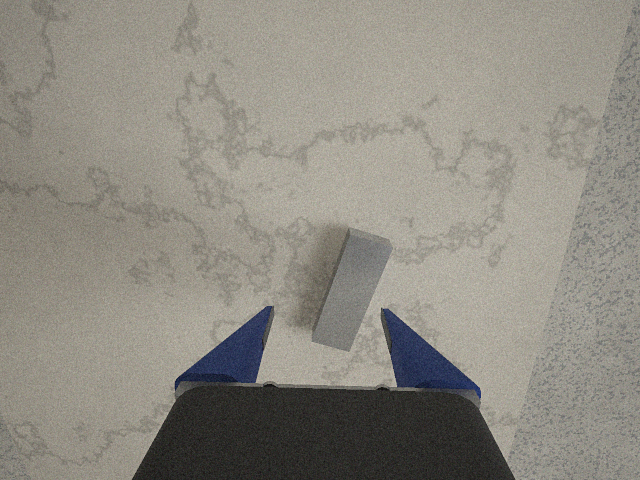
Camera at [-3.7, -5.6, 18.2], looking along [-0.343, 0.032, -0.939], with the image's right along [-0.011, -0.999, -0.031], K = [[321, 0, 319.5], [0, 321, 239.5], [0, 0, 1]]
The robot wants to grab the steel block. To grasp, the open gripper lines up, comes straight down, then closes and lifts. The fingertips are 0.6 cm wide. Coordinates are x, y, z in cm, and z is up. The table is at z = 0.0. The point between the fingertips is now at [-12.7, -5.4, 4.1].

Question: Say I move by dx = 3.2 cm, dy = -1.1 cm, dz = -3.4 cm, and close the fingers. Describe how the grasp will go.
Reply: It slips out as the fingers close.

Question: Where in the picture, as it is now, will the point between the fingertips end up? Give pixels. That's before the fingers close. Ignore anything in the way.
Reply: [346, 230]

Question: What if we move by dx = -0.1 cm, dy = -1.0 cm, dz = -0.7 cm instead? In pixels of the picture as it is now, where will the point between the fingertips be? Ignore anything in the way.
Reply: [346, 305]

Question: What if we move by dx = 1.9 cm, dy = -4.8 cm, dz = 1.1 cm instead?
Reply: [432, 290]

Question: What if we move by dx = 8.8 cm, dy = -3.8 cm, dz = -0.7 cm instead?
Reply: [415, 127]

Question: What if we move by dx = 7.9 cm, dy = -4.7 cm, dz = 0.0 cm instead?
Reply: [438, 150]

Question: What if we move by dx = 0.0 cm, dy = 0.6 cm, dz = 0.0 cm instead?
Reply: [315, 312]

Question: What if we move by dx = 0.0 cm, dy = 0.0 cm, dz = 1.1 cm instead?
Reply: [327, 324]
